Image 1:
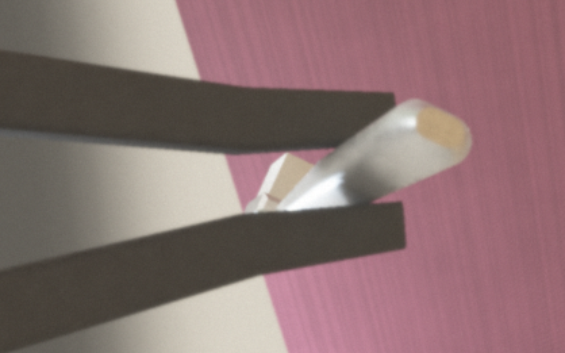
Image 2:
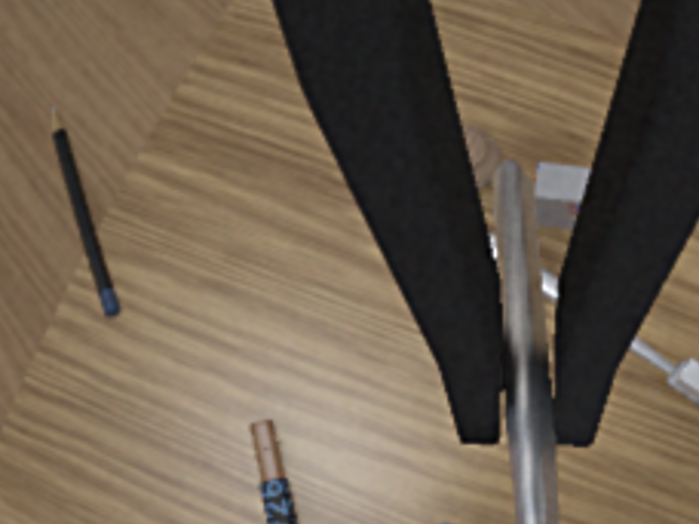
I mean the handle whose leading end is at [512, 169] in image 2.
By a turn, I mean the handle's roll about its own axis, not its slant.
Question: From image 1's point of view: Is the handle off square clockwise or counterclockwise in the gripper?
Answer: Clockwise

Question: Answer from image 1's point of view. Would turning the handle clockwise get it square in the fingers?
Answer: No
